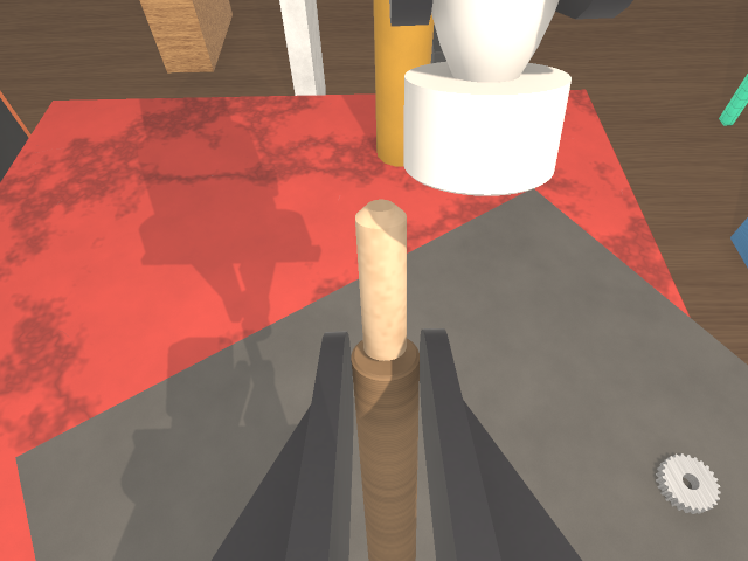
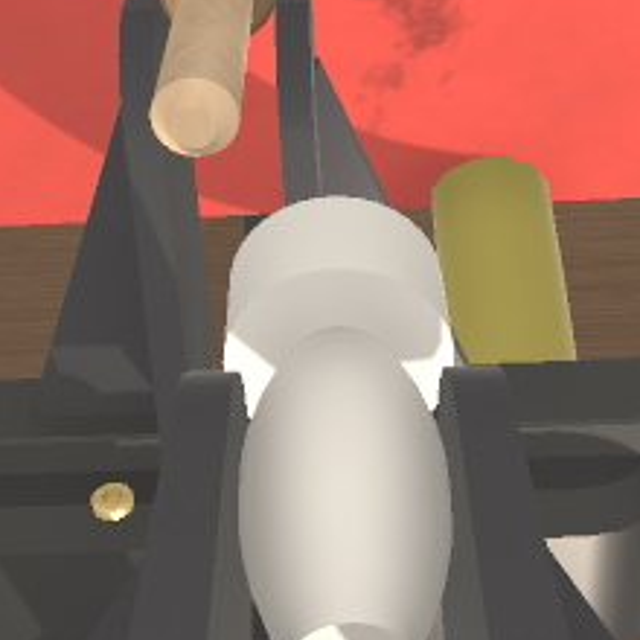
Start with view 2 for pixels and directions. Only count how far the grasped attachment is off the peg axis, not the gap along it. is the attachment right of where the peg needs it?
yes
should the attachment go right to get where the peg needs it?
no
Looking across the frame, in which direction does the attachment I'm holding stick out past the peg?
To the right.
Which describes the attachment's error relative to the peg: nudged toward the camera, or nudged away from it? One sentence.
It's nudged away from the camera.
